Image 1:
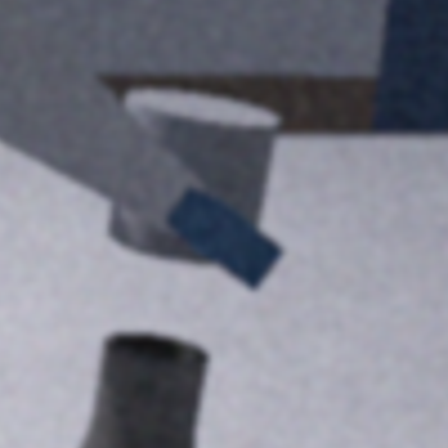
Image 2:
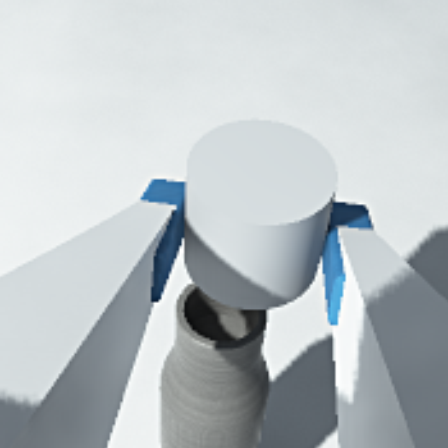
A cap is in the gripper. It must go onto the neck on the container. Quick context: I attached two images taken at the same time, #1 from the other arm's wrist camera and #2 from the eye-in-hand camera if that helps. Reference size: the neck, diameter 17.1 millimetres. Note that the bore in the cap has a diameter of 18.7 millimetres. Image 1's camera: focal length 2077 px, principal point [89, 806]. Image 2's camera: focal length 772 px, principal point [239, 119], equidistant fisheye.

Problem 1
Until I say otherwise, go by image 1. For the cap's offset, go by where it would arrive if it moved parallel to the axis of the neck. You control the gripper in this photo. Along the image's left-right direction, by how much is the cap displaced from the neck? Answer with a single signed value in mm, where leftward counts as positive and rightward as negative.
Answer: -1.0 mm
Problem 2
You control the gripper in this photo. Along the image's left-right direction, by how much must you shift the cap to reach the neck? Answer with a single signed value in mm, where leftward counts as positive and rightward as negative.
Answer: +1.0 mm
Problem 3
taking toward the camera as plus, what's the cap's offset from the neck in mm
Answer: +4.0 mm
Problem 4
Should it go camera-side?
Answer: No.
